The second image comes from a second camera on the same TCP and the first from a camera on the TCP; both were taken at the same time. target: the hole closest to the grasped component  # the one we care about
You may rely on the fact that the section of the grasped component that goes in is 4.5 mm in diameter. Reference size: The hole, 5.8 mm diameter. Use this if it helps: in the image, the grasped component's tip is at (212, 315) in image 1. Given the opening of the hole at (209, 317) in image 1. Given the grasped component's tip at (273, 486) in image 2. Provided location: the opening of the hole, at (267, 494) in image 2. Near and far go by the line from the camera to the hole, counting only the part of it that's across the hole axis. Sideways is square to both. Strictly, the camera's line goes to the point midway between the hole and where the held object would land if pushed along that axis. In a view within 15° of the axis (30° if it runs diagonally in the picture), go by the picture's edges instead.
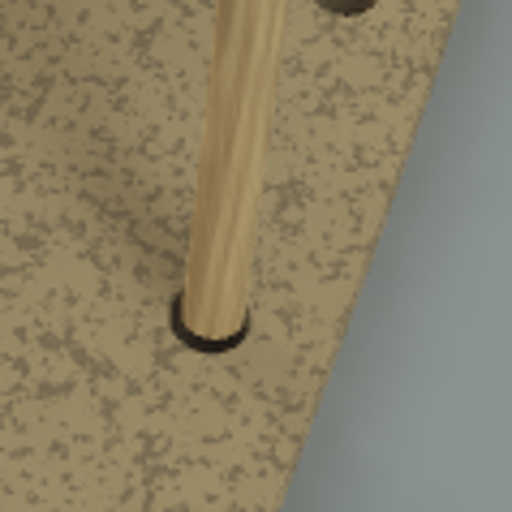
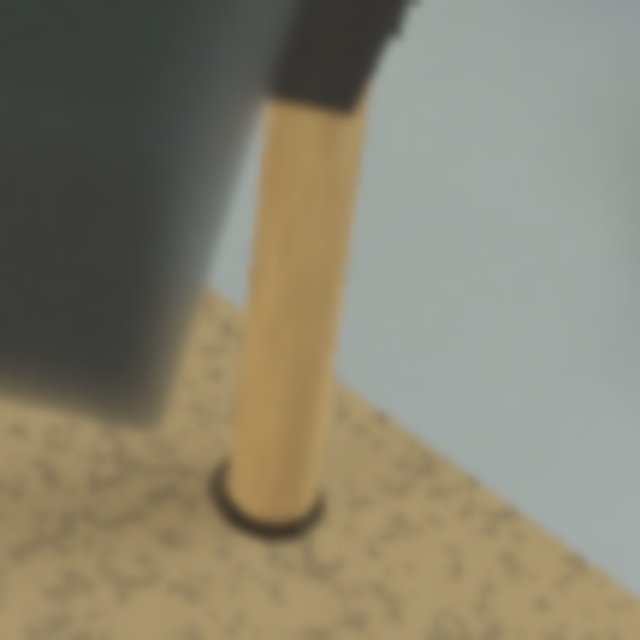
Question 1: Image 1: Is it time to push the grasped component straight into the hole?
Not yet. Swing the grasped component's tail end 3 degrees right and 9 degrees towards the camera, pivoting on its leading end. Then push it straight in.
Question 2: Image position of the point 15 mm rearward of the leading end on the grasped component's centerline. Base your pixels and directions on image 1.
(231, 171)
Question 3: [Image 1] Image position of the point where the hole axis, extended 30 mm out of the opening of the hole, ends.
(263, 65)
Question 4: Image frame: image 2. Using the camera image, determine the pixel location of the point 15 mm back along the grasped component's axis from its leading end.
(297, 279)
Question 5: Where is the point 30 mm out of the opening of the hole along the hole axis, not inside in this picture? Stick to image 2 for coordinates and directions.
(432, 75)
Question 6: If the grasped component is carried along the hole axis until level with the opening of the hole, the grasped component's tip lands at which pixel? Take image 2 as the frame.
(270, 492)
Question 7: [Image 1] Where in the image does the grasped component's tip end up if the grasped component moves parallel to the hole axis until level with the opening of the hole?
(212, 318)
